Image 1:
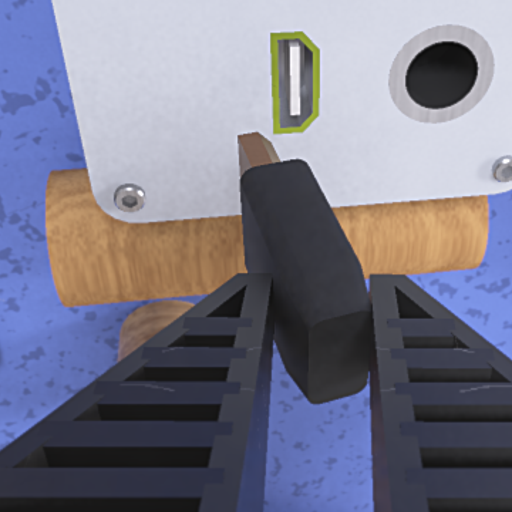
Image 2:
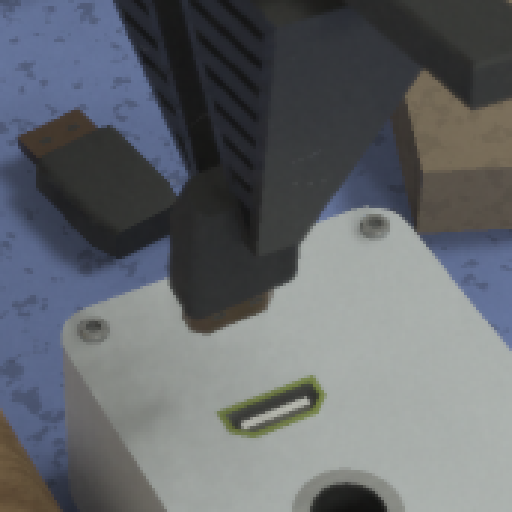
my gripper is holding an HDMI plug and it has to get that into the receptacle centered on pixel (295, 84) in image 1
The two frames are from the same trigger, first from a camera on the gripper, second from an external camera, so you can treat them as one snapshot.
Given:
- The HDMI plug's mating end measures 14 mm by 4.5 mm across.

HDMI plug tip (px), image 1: (255, 173)
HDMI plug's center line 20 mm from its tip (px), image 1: (301, 274)
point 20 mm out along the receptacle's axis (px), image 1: (315, 159)
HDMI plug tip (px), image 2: (230, 311)
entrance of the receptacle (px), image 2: (275, 409)
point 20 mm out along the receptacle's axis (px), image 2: (279, 319)
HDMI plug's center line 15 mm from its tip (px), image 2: (234, 256)
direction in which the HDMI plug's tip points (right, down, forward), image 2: [-0.01, 0.54, 0.84]
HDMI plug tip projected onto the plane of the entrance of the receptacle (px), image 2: (228, 384)
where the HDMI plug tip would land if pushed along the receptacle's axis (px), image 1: (245, 111)

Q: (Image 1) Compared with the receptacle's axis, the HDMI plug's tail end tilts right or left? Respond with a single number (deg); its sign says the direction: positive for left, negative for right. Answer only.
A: -10

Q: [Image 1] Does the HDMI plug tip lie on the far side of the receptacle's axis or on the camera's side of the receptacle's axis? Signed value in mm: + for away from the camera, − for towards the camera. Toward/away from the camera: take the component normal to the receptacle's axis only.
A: 2.9

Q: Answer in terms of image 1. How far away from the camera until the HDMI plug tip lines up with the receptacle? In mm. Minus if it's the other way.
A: -2.9

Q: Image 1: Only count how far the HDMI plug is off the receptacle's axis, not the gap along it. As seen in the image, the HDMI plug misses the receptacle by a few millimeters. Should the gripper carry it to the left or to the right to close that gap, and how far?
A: To the right, 8.1 mm

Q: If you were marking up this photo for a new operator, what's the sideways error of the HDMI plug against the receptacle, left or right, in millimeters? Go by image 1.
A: Left, 8.1 mm

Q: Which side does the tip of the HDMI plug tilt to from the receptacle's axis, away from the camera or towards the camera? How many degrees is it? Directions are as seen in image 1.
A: 5 degrees towards

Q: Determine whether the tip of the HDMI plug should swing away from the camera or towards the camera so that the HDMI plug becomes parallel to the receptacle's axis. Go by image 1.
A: away

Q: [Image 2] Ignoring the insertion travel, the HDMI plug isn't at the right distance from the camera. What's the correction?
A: Bring it closer to the camera.
